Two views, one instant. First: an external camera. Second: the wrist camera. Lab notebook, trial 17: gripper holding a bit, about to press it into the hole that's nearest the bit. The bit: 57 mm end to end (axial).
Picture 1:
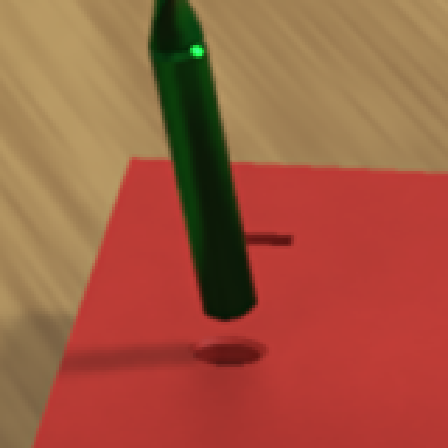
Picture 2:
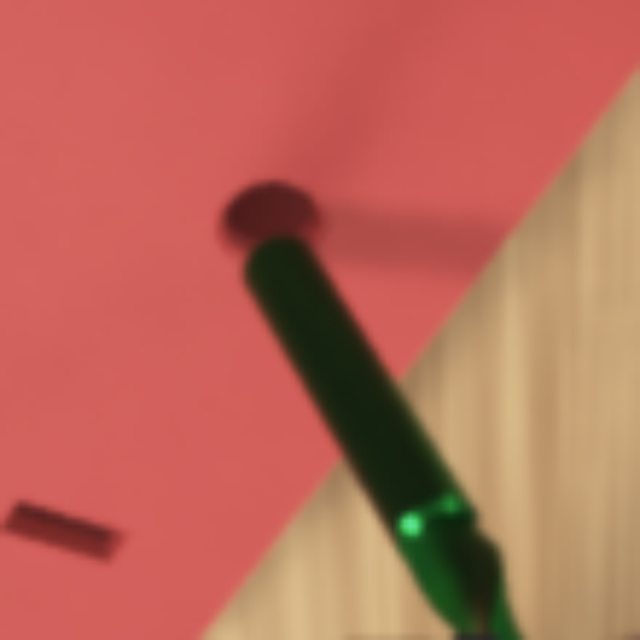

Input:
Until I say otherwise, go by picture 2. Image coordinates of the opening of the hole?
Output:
[272, 226]
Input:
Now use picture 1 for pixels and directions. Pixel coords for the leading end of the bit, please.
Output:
[231, 310]
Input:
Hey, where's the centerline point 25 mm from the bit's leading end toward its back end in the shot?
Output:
[178, 50]
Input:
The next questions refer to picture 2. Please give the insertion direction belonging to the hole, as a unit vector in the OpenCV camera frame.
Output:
[-0.20, -0.75, 0.64]
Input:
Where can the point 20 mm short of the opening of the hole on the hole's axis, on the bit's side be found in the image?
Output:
[310, 450]
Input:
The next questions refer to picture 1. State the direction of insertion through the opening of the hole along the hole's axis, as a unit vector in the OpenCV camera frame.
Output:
[-0.07, 0.94, 0.33]
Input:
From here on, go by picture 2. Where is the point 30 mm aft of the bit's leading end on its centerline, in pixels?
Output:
[475, 594]
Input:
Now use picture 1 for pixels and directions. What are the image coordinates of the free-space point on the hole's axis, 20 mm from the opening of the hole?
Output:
[233, 132]
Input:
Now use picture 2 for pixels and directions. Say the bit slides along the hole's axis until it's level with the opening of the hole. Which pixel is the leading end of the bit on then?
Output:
[270, 224]
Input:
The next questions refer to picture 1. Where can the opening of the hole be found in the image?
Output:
[228, 350]
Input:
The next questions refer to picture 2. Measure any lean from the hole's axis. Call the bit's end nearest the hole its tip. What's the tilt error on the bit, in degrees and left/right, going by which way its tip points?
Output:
14° left
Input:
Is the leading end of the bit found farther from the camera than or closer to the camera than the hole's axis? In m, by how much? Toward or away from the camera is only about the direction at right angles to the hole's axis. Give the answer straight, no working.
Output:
closer, 0.0001 m
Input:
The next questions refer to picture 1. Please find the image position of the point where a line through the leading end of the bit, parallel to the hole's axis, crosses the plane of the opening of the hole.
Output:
[229, 350]
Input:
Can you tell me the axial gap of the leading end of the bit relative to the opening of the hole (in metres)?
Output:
0.0038 m
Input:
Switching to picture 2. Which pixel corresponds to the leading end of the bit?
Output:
[276, 264]
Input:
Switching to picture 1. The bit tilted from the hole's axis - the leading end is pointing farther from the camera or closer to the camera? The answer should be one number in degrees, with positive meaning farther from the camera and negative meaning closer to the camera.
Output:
+8
